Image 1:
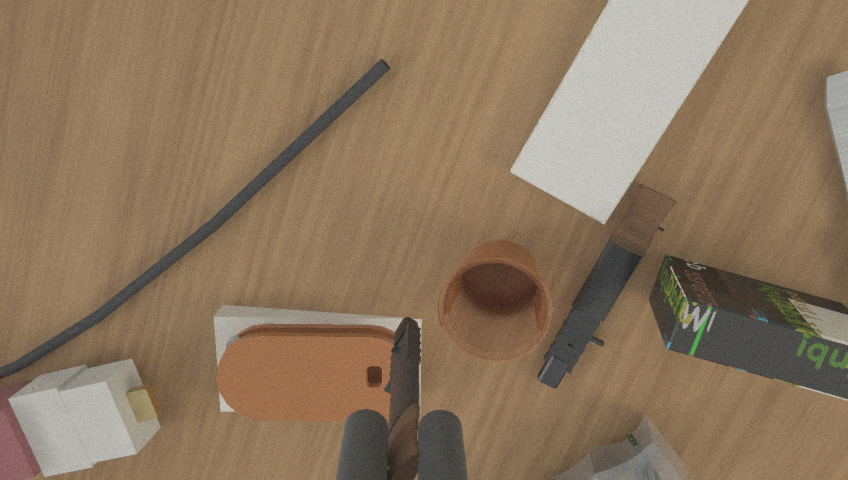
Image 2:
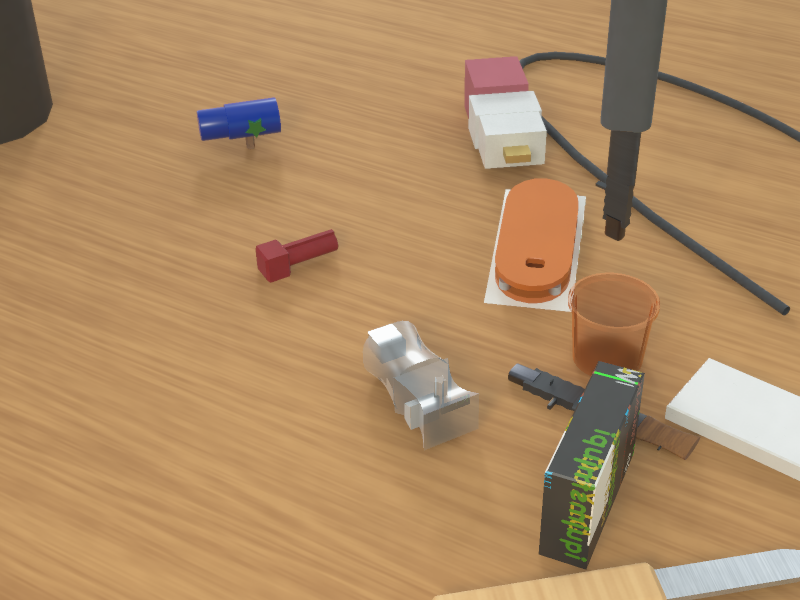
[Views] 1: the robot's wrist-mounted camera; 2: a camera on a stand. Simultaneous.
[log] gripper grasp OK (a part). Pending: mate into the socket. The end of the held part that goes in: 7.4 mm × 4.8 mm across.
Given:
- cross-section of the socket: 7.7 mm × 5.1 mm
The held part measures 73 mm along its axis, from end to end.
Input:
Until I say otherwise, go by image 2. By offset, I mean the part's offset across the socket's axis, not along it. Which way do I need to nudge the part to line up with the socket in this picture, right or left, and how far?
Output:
Left, 30.1 mm

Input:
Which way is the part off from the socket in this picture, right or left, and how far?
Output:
Right, 30.1 mm

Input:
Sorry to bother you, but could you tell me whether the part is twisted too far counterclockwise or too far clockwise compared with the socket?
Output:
Clockwise

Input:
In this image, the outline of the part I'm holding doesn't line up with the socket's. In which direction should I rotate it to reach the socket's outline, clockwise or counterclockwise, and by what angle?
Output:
Counterclockwise, 28.7°.

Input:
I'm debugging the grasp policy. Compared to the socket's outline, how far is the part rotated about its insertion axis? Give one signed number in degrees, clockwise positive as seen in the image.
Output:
28.7°

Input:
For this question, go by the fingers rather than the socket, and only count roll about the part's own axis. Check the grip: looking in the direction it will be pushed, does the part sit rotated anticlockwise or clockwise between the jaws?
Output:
It sits rotated clockwise between the jaws.

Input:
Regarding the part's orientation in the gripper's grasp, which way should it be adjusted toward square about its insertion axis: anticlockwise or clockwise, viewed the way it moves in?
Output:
Anticlockwise

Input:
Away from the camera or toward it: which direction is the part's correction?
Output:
Away from the camera.
